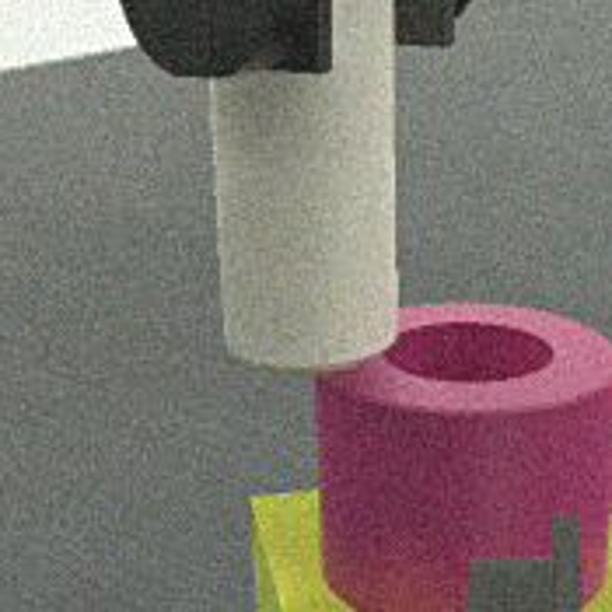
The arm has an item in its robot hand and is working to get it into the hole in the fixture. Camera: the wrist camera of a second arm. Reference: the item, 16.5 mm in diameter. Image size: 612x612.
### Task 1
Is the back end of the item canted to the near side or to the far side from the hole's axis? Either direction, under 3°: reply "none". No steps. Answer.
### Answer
none
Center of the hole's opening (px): [467, 350]
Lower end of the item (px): [311, 346]
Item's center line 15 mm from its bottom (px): [305, 194]
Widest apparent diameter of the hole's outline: 172 px
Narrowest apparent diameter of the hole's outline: 60 px
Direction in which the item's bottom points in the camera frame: [-0.01, 0.89, 0.46]
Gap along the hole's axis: 2 mm
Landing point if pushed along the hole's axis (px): [311, 363]
